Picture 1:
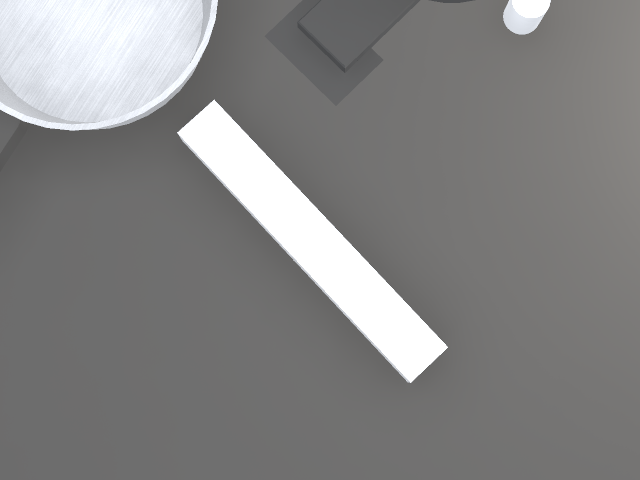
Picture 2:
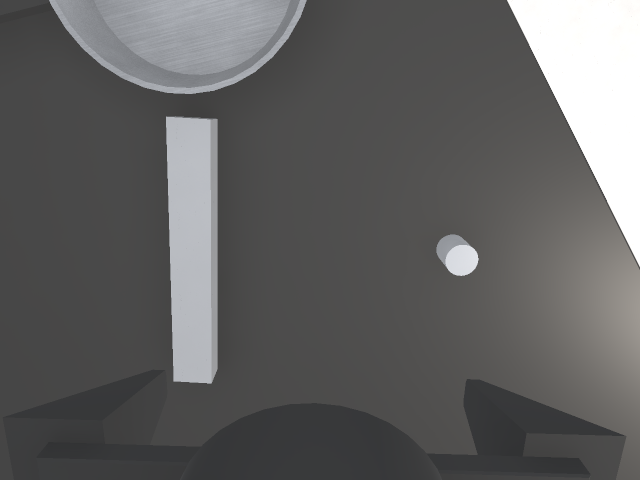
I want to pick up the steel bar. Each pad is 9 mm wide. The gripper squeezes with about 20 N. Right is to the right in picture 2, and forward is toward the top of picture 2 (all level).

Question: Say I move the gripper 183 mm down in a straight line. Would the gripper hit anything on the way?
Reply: No.
